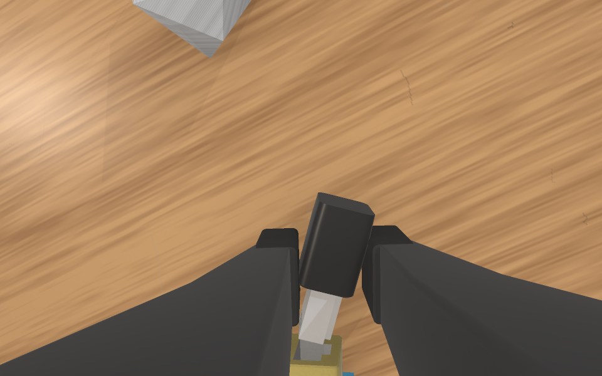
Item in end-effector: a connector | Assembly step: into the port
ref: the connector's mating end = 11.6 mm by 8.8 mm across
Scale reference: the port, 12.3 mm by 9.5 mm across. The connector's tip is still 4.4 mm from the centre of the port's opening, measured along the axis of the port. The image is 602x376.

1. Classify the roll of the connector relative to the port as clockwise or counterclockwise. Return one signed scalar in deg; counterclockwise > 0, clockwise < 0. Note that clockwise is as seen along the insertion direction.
8
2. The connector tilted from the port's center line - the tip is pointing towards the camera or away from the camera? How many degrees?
Away, 2 degrees
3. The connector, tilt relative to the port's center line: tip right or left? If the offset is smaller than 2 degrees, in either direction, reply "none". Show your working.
Tip at (310, 331)
30 mm back along its center line: (338, 228)
If it were straight, that would be at (307, 224)
The difference has a component of 30.9 px right
At about 3.78 px/mm, that's 30.9 / 3.78 = 8.2 mm
Its back end leans asin(8.2 / 30) = 16° that way, so its tip points left
=> Left
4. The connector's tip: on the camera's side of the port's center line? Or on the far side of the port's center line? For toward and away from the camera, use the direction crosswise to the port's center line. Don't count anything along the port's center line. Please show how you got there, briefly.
Tip at (310, 331), port at (309, 348)
Gap along the axis ≈ 4.4 mm
Pushed straight in, it lands at (310, 346)
Its miss has a component of 1.9 px away from the camera
Scale that way ≈ 1.82 px/mm
Offset = 1.9 / 1.82 = 1.0 mm
=> Far side
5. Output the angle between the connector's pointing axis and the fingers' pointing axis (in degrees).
88 degrees
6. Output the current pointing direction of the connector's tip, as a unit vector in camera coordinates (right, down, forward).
[-0.24, 0.96, 0.15]
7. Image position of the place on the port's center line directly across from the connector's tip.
(309, 333)
